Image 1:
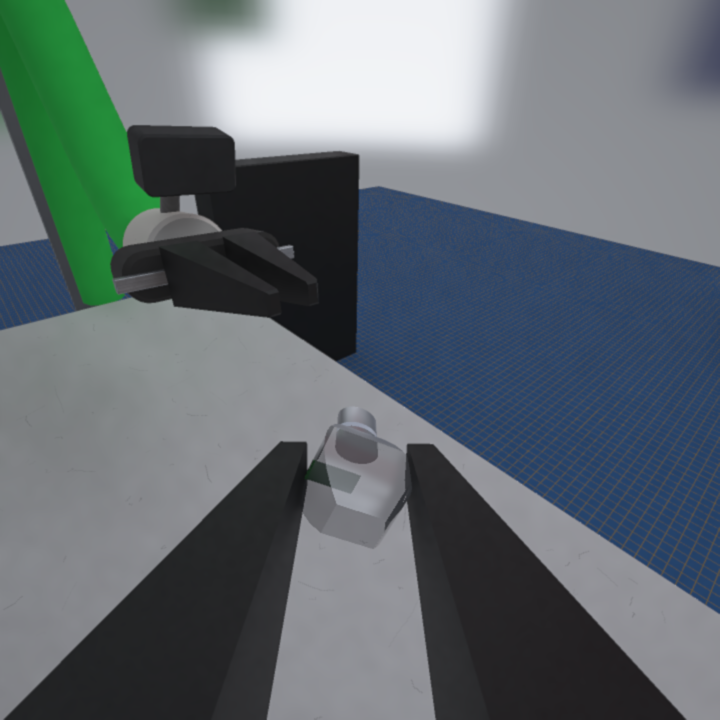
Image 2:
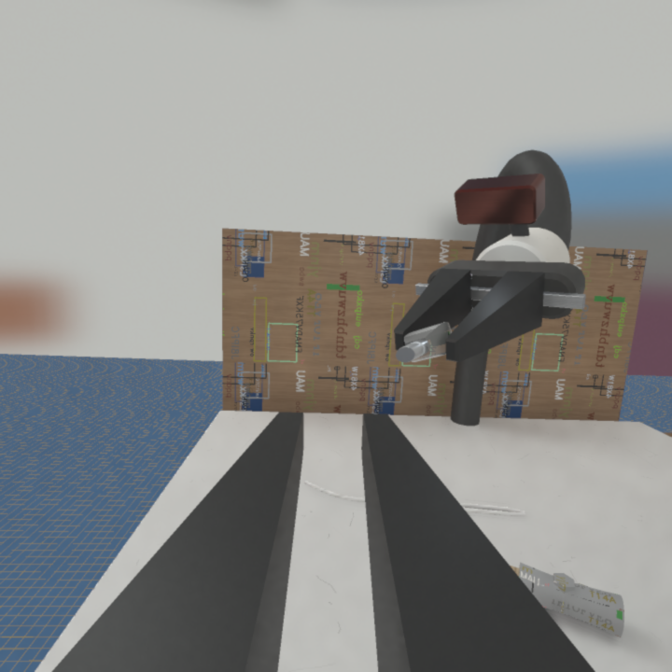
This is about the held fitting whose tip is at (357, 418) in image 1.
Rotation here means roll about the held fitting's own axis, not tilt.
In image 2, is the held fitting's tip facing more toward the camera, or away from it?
toward
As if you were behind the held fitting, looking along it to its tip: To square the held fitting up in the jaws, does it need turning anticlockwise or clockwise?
anticlockwise
